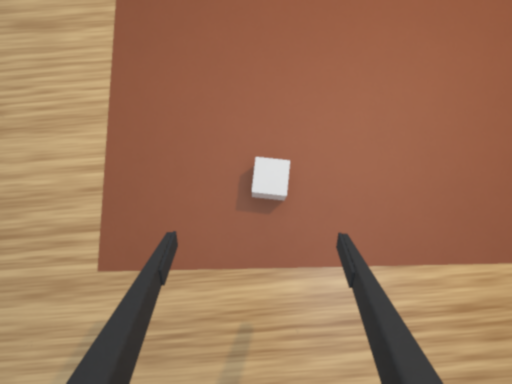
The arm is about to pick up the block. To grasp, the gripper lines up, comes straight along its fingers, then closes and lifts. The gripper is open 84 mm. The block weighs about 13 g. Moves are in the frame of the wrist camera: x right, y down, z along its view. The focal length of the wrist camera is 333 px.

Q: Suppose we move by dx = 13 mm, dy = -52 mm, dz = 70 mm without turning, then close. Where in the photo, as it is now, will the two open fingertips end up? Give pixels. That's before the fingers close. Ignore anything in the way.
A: (217, 154) and (331, 155)

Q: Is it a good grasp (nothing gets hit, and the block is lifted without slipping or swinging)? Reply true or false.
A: false
